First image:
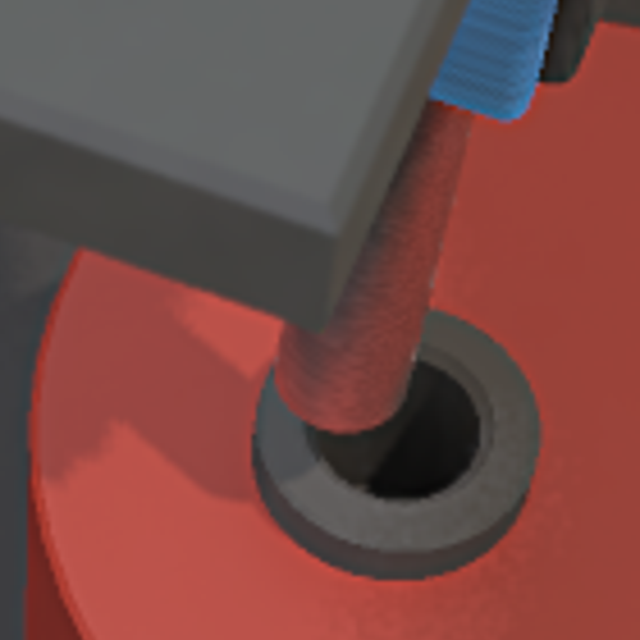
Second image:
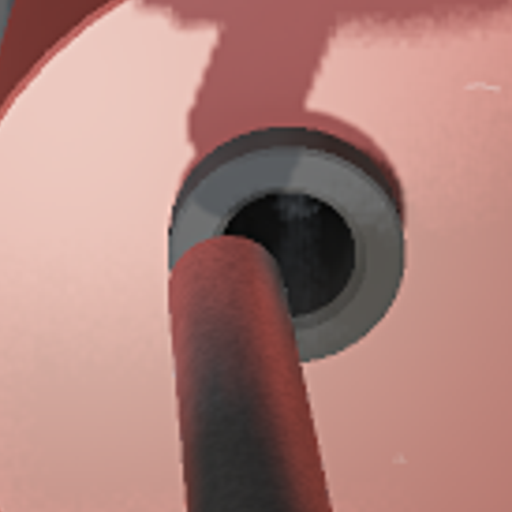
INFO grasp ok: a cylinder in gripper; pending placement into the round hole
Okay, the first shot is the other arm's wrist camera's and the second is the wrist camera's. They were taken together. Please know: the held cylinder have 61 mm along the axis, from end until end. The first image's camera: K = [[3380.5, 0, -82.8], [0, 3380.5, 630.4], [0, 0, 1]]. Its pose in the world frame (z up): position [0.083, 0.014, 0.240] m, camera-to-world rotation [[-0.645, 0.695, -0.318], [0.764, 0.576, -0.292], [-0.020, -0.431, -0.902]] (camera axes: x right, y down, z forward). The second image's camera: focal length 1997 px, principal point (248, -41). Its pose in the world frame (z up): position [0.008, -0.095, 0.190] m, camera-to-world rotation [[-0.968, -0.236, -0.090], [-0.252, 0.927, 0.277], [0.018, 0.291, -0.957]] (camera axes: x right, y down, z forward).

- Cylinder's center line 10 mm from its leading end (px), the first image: (361, 279)
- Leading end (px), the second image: (225, 289)
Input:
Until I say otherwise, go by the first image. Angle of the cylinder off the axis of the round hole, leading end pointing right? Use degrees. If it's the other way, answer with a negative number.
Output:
-1
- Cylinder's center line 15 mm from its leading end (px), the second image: (241, 396)
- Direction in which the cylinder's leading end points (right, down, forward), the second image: [-0.08, -0.29, 0.95]
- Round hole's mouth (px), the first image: (399, 421)
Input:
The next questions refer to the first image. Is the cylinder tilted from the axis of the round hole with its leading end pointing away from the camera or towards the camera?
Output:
Towards
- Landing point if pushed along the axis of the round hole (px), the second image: (224, 222)
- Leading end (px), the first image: (341, 374)
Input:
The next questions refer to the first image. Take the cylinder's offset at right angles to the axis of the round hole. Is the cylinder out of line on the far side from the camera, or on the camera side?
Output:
On the camera side, 4.0 mm.
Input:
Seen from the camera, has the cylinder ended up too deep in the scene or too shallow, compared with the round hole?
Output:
Too shallow
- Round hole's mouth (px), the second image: (287, 259)
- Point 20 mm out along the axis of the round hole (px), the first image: (436, 253)
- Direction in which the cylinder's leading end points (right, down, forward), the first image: [-0.01, 0.48, 0.88]
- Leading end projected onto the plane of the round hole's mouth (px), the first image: (324, 463)
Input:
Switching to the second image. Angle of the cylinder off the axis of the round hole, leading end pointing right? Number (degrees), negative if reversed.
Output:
-3
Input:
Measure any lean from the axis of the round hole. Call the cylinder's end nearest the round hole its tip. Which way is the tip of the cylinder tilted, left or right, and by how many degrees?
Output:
Left, 3 degrees
